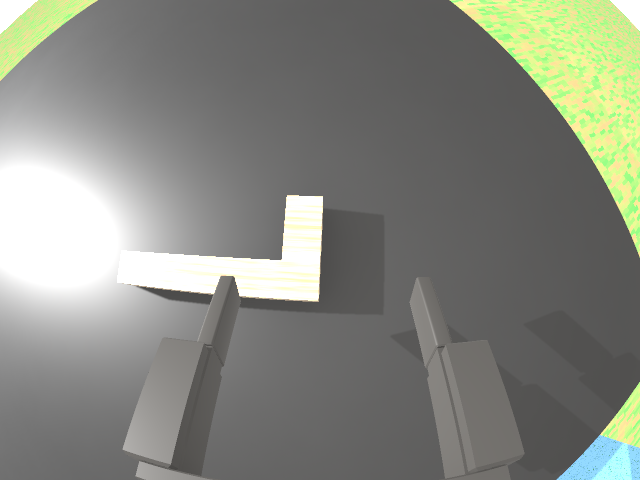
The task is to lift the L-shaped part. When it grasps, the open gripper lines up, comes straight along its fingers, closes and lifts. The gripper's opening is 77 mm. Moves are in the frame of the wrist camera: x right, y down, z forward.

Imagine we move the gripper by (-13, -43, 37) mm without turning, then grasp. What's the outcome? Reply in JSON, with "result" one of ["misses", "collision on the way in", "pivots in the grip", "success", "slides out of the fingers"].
{"result": "success"}

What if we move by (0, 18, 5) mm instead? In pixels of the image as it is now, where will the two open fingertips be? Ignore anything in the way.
(242, 324) and (407, 325)

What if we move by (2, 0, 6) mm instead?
(245, 286) and (412, 287)

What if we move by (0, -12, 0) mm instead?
(237, 262) and (413, 263)

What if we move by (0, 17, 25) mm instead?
(251, 314) and (397, 315)

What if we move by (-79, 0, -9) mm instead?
(90, 283) and (226, 293)

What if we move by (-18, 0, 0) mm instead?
(201, 287) and (373, 291)
